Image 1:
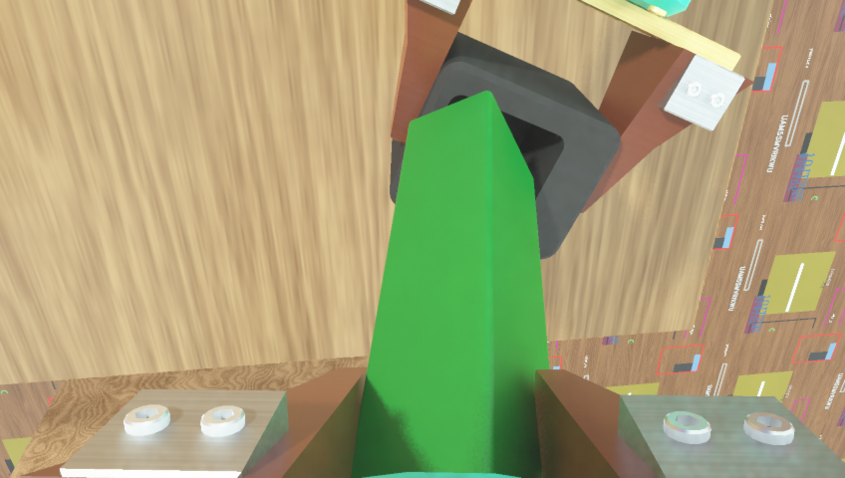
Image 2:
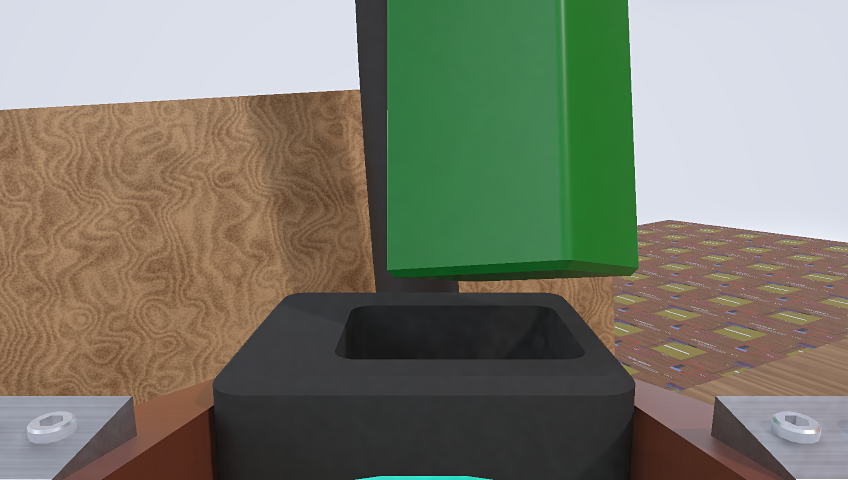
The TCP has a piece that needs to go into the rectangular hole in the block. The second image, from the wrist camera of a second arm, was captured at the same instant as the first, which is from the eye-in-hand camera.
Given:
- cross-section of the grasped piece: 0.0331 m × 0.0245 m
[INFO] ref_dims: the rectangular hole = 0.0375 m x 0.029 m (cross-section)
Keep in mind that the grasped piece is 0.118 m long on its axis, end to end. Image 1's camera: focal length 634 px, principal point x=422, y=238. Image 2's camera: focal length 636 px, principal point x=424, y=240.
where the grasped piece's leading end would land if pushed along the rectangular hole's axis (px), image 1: x=469, y=139
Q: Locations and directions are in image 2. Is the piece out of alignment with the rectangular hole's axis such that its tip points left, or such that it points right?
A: right
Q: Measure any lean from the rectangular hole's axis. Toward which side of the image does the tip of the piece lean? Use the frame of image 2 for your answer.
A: Right
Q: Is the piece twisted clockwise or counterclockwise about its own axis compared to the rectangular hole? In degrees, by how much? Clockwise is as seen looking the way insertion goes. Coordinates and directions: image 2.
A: 39.9° clockwise
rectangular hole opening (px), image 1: x=491, y=158
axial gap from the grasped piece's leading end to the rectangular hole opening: 9.6 mm
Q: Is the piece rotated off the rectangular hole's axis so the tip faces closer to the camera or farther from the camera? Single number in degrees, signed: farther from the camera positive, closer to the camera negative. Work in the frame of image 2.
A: -15.7
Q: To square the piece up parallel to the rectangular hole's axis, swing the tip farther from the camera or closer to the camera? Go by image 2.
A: farther
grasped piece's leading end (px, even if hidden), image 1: x=472, y=150
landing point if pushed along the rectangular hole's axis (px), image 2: x=509, y=334
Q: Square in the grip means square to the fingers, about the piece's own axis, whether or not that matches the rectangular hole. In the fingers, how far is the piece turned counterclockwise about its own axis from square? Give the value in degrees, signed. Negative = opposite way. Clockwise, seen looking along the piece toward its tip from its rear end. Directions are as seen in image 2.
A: 25.5
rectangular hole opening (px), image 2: x=456, y=328
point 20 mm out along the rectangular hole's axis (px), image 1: x=500, y=185
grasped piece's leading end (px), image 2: x=510, y=276
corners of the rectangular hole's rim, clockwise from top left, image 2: x=353, y=305, x=551, y=305, x=591, y=359, x=331, y=359
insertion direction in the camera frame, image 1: [-0.03, -0.47, 0.88]
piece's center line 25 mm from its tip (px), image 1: x=471, y=207
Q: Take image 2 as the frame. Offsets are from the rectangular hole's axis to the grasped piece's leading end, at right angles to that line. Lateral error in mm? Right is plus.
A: 8.8 mm
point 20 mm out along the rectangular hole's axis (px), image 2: x=457, y=209
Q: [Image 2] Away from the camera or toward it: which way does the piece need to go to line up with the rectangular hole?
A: away
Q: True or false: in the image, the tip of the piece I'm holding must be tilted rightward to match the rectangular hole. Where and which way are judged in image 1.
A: False
